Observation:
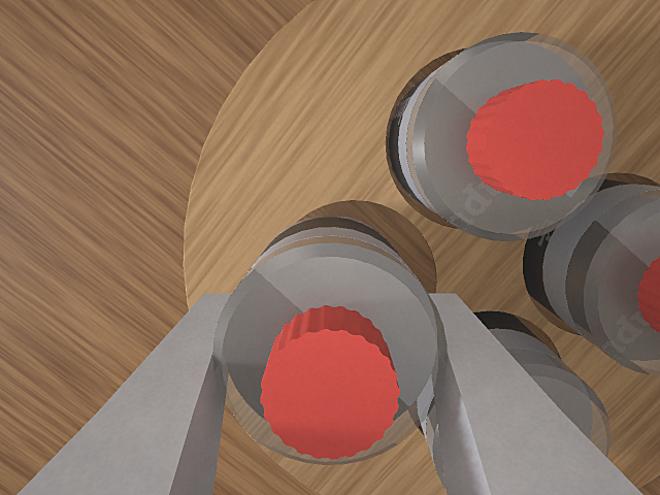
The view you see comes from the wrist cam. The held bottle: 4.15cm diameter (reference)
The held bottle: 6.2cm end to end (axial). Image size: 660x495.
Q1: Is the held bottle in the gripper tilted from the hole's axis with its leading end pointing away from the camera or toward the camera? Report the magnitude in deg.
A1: Away, 3 degrees
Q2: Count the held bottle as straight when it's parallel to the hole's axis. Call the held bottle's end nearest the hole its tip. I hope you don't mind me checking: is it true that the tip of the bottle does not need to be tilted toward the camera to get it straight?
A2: No
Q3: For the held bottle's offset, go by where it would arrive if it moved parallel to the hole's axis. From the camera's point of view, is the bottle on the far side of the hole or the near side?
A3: The far side
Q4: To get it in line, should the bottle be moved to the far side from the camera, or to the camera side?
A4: To the camera side, 1 mm.
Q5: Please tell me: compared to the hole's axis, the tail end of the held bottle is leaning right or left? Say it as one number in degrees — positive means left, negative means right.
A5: 0
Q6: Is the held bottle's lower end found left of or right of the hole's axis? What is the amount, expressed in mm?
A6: Left, 7 mm
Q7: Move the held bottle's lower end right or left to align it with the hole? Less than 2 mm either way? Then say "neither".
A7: Right
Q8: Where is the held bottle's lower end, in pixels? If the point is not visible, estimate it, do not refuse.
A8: (330, 289)
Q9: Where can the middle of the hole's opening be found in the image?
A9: (353, 283)
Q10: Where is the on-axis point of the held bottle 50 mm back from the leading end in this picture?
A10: (330, 362)
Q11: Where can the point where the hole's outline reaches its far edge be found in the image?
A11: (358, 360)
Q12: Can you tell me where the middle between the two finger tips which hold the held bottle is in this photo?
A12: (330, 301)
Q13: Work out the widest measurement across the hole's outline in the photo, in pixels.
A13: 167 px
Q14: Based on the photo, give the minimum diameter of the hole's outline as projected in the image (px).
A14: 160 px
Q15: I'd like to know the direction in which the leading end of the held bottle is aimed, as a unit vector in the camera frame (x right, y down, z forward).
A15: [0.00, -0.17, 0.99]
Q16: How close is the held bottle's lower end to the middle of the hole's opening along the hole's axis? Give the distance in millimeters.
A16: 1 mm
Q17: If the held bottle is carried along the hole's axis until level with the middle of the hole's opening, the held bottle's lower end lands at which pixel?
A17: (330, 288)
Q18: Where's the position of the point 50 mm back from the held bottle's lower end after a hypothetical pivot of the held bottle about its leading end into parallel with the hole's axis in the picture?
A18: (329, 374)
